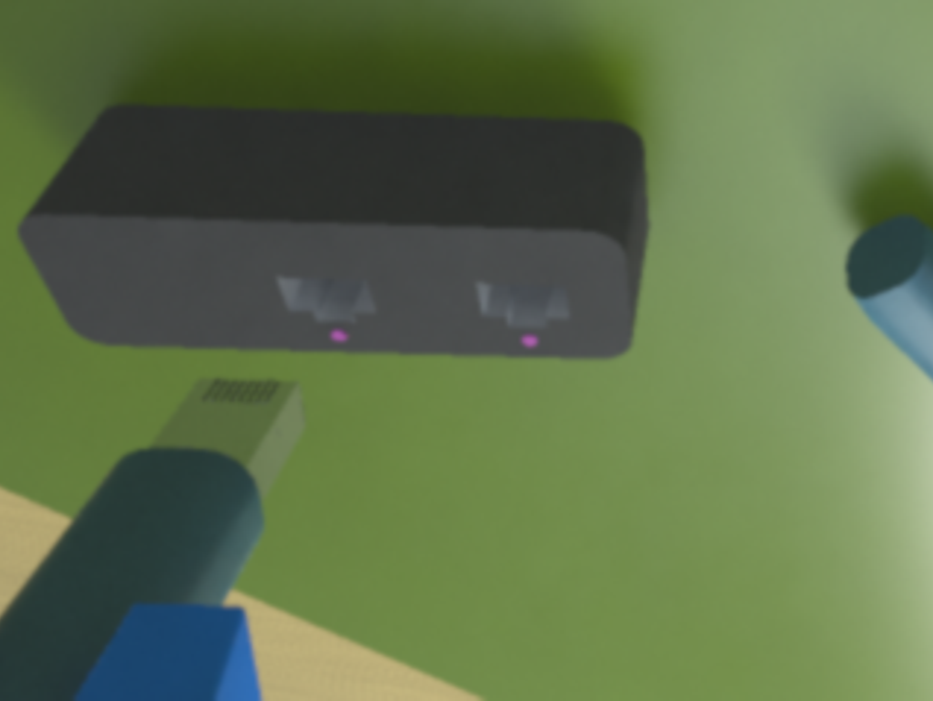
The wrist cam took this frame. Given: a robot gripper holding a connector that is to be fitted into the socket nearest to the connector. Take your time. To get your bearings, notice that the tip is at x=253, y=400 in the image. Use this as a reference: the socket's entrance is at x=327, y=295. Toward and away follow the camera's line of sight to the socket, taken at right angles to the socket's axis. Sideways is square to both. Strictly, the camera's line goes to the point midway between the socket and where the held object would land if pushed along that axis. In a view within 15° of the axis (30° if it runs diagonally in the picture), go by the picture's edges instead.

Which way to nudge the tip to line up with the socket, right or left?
Right
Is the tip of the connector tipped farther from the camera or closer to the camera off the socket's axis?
Farther
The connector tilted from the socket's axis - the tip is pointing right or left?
Right
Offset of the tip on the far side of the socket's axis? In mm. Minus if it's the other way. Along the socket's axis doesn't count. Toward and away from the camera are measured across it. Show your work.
Tip at x=253, y=400, socket at x=327, y=295
Gap along the axis ≈ 21.8 mm
Pushed straight in, it lands at x=317, y=256
Its miss has a component of 34.9 px closer to the camera
Scale that way ≈ 4.56 px/mm
Offset = 34.9 / 4.56 = 7.7 mm
=> -7.7
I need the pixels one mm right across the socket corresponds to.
7.6
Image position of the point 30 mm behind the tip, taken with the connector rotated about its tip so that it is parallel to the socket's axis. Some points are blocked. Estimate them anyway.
x=133, y=674
